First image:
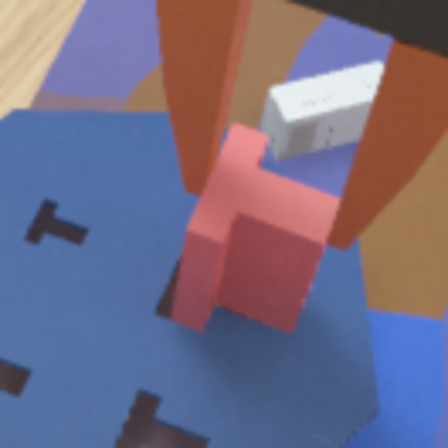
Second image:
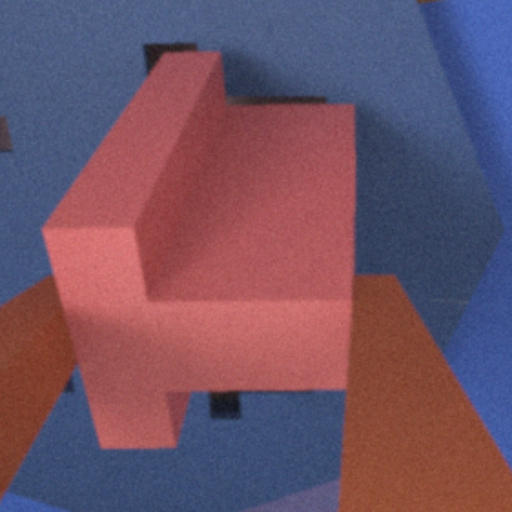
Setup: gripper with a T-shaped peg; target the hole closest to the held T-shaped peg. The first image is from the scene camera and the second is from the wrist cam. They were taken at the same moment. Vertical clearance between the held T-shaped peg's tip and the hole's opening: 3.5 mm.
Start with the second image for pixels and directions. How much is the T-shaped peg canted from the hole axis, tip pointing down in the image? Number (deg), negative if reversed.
-10
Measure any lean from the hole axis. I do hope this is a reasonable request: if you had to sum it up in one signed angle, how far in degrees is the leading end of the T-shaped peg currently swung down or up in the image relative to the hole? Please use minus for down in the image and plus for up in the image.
+10°
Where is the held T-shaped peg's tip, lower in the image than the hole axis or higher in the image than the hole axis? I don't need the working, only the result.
lower
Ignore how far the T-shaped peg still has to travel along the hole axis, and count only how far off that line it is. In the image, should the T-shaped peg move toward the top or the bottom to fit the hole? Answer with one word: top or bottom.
top
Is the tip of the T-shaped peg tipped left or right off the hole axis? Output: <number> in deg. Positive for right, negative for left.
-2
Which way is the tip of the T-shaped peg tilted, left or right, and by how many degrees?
Left, 2 degrees
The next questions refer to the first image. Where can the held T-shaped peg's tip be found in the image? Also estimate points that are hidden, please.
(245, 292)
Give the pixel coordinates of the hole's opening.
(227, 289)
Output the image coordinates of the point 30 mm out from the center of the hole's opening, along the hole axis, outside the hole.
(238, 242)
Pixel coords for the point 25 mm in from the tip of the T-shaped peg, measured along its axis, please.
(253, 264)
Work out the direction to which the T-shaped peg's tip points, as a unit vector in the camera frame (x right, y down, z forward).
[0.04, 0.41, 0.91]
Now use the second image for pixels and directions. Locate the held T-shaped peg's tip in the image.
(266, 139)
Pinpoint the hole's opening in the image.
(240, 133)
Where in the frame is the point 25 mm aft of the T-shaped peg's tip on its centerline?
(254, 187)
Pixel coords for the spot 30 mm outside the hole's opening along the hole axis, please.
(214, 165)
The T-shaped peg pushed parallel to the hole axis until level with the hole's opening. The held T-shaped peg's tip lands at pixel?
(268, 136)
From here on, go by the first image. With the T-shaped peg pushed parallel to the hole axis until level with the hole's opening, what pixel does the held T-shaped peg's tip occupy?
(244, 297)
